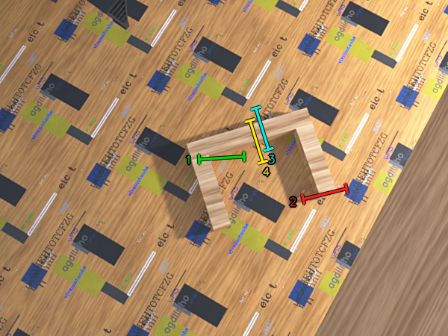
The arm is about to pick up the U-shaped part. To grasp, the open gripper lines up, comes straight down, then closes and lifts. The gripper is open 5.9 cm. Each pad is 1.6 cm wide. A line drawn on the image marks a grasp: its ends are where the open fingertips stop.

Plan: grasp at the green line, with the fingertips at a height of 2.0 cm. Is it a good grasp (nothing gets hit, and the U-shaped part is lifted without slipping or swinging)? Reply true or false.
false
